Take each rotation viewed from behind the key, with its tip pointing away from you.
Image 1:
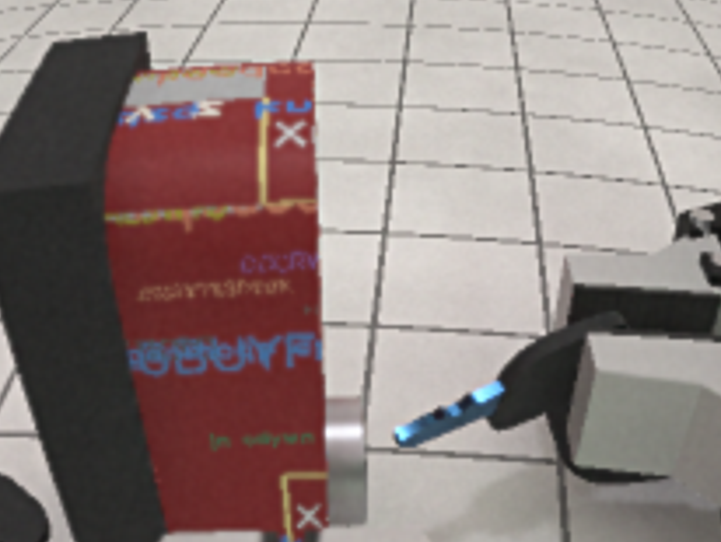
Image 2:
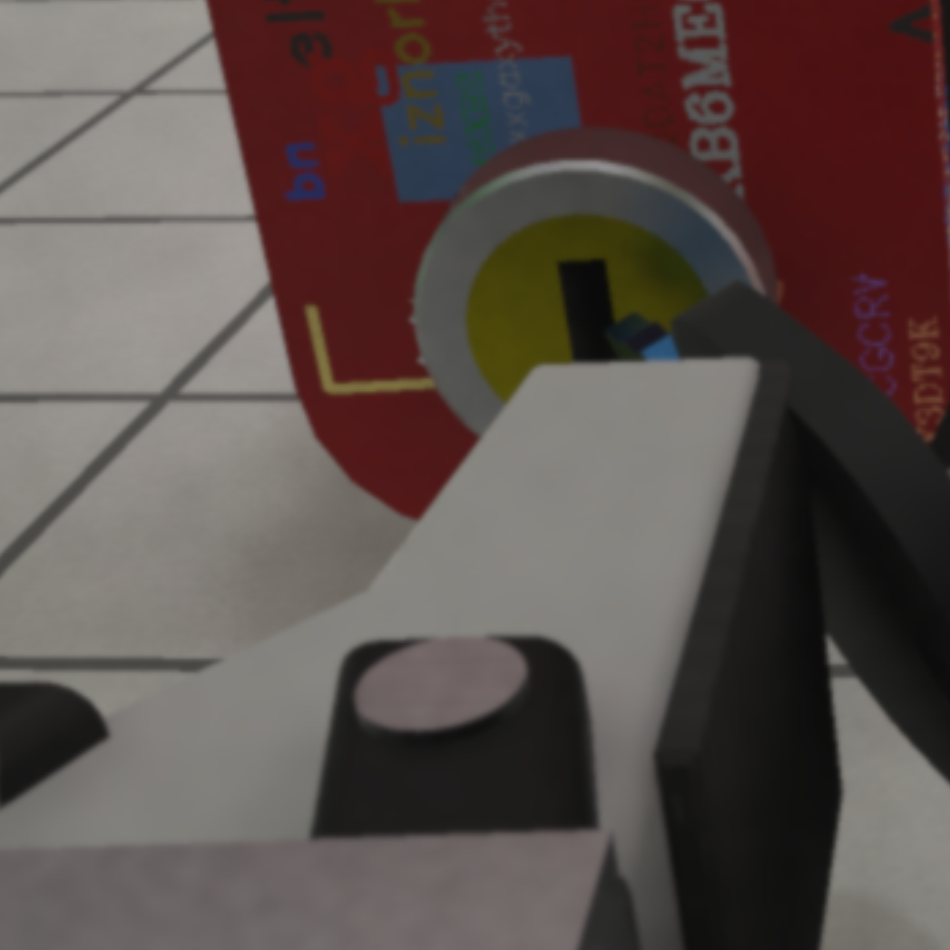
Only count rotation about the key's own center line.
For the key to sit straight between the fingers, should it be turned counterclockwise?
No
